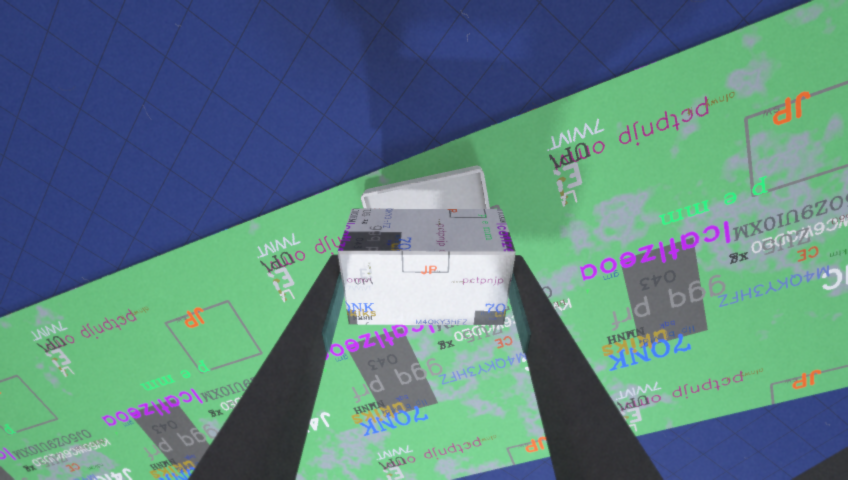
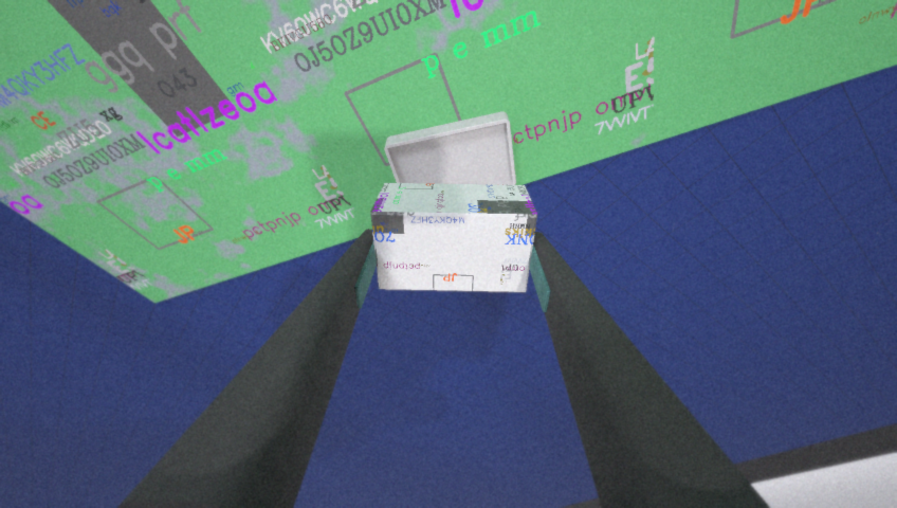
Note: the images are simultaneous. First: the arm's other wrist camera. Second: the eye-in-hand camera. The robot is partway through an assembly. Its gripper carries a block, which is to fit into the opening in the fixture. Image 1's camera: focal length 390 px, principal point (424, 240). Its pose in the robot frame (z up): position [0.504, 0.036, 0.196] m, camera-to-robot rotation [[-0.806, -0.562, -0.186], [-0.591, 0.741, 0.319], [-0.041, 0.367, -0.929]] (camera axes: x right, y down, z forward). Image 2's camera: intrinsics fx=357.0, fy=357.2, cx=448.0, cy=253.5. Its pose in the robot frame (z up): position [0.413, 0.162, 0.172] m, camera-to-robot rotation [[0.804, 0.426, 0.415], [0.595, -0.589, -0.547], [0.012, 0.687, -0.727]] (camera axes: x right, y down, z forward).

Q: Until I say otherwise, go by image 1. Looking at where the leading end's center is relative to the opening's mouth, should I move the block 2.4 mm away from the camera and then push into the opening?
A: No. Tilt the block's rear end 2.9° left and 11.8° toward the camera, pivoting on its leading end. Roll it 13.0° counterclockwise, as seen from its rear end. Then make that move, and guide it straight in.
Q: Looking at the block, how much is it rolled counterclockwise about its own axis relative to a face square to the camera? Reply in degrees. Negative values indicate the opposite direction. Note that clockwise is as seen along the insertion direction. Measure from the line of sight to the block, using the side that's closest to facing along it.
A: 0.0
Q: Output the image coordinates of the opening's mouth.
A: (428, 217)
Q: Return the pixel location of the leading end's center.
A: (426, 243)
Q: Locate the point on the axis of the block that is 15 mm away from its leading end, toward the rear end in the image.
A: (426, 266)
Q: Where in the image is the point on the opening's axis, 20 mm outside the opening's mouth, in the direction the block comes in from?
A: (427, 231)
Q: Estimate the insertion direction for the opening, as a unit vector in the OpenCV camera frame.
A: [0.04, -0.37, 0.93]
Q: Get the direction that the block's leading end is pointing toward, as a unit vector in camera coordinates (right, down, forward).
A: [0.01, -0.55, 0.83]
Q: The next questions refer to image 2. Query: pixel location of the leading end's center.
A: (453, 219)
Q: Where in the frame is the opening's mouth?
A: (452, 167)
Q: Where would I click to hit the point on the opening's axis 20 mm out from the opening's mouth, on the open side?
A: (453, 188)
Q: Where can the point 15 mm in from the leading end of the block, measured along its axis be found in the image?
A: (453, 236)
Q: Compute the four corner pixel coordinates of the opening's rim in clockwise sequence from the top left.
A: (387, 148), (506, 122), (513, 184), (407, 204)
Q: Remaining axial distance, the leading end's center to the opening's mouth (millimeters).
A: 40.5 mm
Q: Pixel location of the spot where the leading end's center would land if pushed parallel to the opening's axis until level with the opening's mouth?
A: (451, 171)
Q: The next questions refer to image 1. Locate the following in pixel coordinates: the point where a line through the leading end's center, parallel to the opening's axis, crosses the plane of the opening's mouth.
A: (429, 213)
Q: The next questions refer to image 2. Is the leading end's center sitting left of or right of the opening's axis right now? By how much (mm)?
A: 0.6 mm left
